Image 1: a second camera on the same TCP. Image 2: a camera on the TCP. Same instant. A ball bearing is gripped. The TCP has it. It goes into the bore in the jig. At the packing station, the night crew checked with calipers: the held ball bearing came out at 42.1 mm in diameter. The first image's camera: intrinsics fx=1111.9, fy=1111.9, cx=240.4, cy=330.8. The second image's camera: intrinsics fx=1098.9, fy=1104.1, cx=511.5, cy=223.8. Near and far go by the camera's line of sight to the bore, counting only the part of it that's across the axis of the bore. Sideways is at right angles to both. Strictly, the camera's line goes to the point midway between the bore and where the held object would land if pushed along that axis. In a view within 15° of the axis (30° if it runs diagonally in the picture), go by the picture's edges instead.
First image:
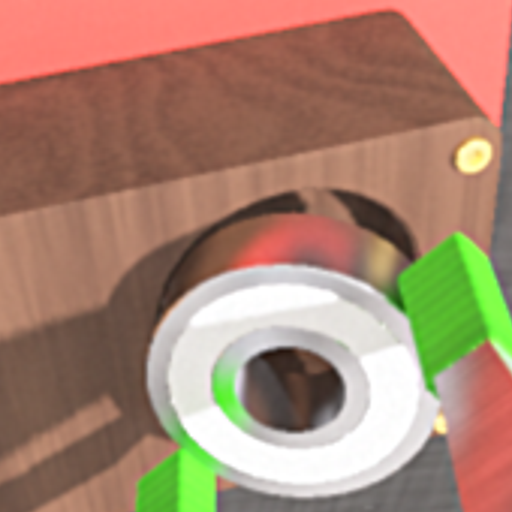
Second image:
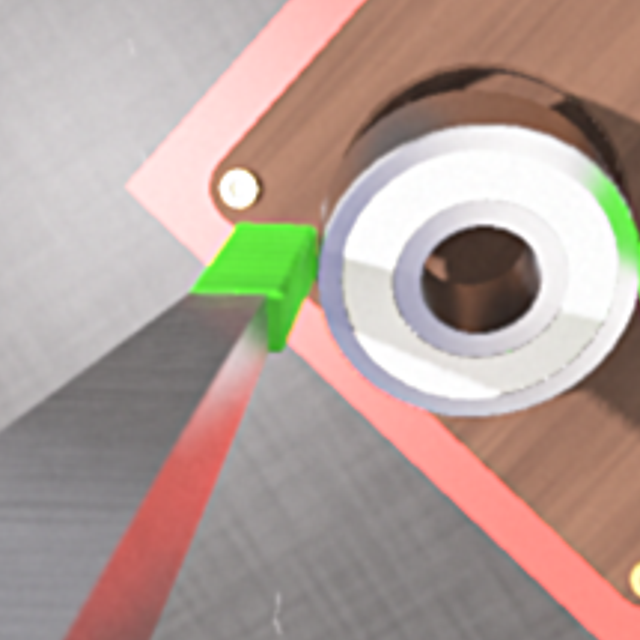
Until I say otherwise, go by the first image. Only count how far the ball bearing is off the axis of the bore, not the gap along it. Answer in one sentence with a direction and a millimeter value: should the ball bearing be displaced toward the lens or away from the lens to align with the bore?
It should be displaced 2 mm away from the lens.
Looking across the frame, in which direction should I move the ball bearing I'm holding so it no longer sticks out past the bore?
To the right.
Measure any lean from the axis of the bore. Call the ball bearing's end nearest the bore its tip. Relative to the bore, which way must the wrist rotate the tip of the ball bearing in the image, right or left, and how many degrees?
Left, 19.4 degrees
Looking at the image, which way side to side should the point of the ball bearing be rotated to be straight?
Left
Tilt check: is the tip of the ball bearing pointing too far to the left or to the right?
right
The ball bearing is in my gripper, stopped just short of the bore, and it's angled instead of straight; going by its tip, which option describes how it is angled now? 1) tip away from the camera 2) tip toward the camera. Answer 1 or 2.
1
